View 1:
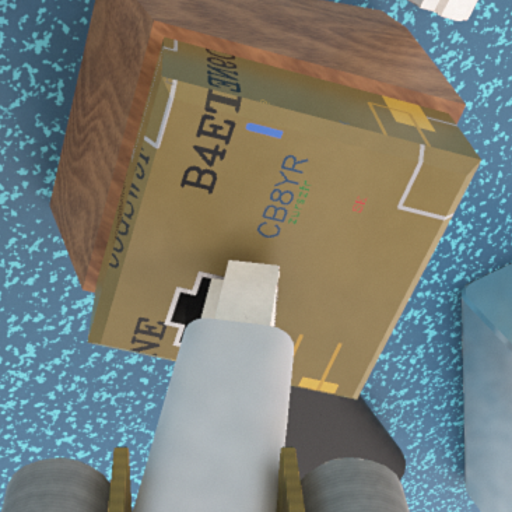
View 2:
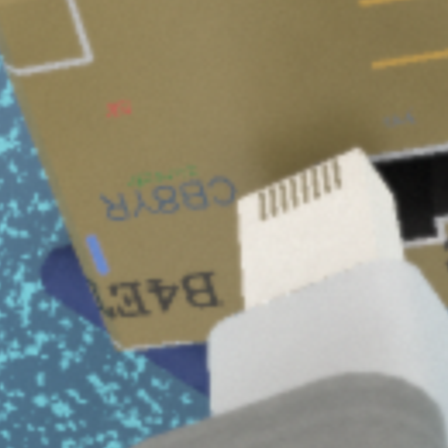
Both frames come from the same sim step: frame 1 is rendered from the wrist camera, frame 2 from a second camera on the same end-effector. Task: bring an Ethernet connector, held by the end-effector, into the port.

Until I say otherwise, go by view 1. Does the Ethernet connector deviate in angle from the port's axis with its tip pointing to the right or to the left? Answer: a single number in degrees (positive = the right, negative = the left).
+11
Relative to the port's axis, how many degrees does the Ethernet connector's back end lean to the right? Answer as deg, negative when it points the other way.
-11
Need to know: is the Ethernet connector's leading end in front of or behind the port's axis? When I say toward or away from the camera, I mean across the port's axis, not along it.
in front
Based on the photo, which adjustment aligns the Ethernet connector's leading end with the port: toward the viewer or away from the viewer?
away
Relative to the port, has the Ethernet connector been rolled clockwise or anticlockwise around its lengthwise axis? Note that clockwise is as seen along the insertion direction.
anticlockwise
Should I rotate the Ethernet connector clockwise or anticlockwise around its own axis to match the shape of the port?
clockwise
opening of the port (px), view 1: (214, 315)
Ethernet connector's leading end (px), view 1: (252, 296)
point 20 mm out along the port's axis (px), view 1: (220, 419)
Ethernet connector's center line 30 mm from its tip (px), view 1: (217, 478)
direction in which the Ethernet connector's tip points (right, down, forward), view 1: [0.19, -0.53, 0.83]
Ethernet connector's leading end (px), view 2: (315, 196)
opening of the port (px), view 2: (398, 191)
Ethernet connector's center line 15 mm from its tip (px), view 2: (332, 330)
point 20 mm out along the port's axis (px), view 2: (405, 342)
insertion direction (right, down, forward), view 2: [0.01, -0.52, 0.86]
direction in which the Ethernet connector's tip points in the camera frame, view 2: [-0.11, -0.64, 0.76]
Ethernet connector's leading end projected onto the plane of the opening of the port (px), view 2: (316, 174)
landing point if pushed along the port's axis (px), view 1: (250, 282)
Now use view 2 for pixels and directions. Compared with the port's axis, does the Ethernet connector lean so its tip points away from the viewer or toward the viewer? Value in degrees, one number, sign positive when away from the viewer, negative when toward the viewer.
-9
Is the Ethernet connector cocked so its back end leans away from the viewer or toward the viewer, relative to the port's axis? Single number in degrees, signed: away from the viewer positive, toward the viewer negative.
+9
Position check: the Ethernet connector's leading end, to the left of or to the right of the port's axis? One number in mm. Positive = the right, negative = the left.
-7.3
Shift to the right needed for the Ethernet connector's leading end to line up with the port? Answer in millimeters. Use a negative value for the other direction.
+7.3
